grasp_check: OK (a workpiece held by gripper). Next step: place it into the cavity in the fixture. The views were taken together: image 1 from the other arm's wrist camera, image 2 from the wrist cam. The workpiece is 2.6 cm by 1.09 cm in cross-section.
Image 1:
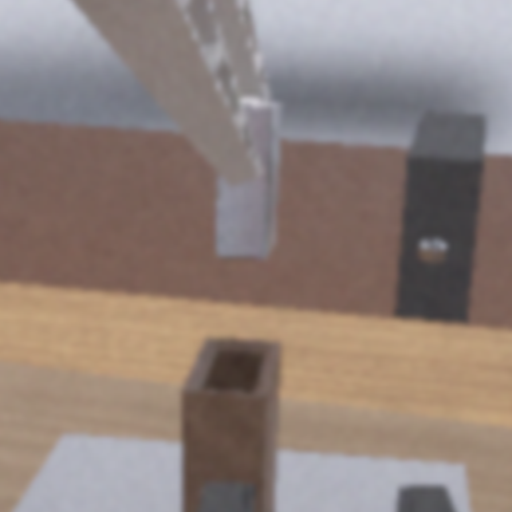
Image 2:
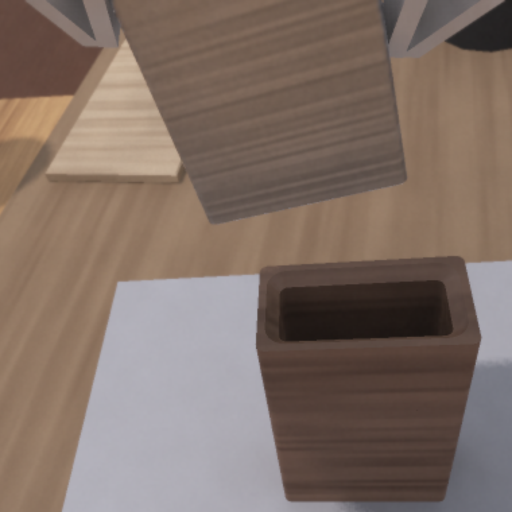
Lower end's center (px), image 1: (246, 251)
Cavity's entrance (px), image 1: (234, 364)
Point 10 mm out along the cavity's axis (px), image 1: (235, 321)
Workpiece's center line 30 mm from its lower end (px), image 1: (252, 111)
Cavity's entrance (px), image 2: (362, 302)
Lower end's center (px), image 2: (304, 181)
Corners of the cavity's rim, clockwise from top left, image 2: (278, 279), (445, 271), (455, 327), (277, 334)
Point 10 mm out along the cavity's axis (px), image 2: (362, 257)
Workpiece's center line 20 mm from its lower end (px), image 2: (263, 41)
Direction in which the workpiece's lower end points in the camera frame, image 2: [0.30, 0.62, 0.73]
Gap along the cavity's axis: 24 mm
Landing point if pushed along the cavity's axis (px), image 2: (313, 299)
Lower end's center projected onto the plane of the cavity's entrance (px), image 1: (243, 352)

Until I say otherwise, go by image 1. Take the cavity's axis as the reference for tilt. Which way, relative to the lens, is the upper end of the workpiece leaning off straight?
Away from the lens

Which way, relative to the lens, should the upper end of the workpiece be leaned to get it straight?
Toward the lens

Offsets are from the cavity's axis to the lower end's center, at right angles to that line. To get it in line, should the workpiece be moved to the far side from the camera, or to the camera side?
To the camera side, 8 mm.

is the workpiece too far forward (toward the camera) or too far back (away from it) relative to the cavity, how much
too far back, 8 mm

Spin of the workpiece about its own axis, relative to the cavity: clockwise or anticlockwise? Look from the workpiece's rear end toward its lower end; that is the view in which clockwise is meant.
Anticlockwise

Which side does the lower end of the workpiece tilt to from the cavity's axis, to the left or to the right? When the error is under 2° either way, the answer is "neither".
neither

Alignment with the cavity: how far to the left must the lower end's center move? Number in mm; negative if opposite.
2

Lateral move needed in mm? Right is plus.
-2 mm

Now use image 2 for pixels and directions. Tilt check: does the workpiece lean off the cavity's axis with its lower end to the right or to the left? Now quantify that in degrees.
Right, 9°
